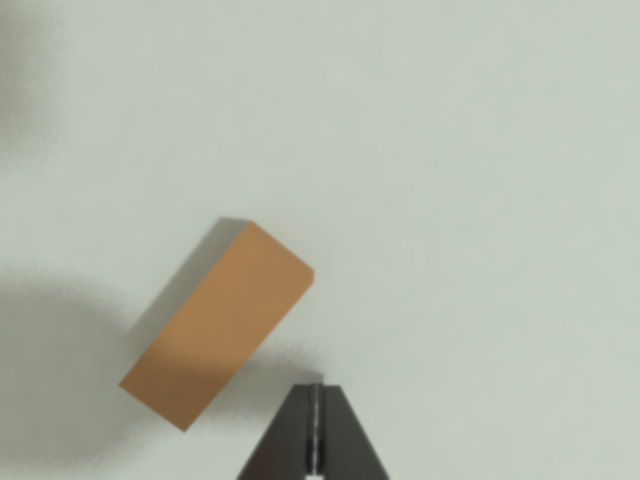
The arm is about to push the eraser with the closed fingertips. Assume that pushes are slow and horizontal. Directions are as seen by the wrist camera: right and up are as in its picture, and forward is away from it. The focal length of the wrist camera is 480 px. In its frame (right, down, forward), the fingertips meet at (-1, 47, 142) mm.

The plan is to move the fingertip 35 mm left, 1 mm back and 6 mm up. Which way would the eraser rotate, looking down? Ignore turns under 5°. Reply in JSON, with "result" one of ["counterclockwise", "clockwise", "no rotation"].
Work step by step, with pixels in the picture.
The push goes from (316, 399) to (197, 380).
In the picture, it goes mostly left.
The center of mass is at (218, 326).
The push's line passes below the center of mass.
Pushing left, below the center of mass, turns it clockwise.
Answer: {"result": "clockwise"}

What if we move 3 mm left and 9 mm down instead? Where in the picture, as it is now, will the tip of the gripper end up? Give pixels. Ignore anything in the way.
(305, 429)
